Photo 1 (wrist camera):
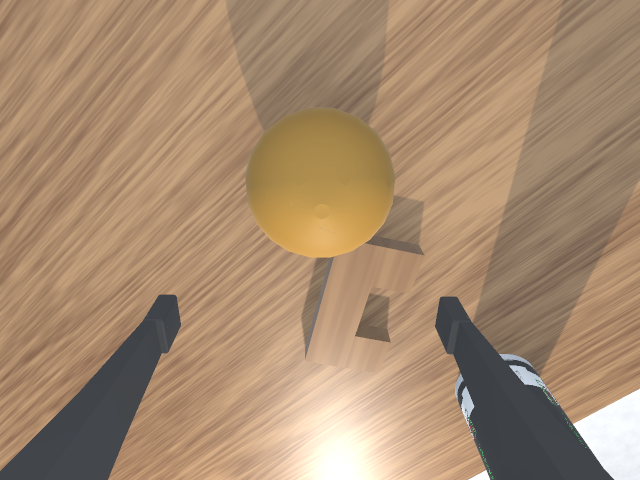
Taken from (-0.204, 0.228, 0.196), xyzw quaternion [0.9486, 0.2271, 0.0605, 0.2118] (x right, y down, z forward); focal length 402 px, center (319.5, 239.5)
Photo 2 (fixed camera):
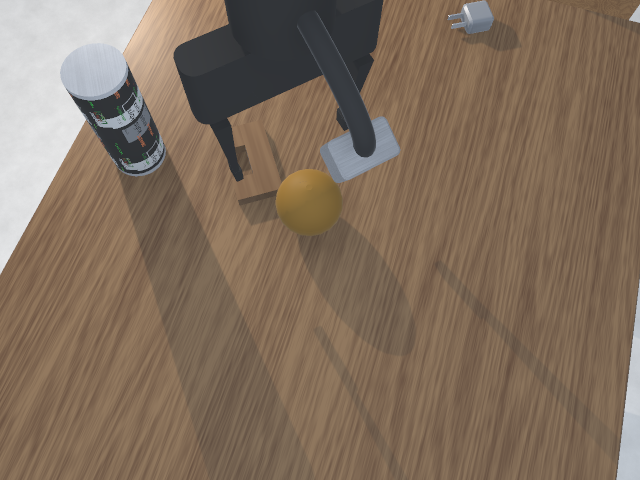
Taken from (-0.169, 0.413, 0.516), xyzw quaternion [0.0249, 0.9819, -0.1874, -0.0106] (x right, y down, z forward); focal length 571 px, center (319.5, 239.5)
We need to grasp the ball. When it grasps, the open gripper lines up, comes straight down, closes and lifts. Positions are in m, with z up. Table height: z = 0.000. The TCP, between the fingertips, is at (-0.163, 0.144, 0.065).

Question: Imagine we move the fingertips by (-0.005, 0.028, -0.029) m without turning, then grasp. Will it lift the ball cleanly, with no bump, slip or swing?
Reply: Yes.
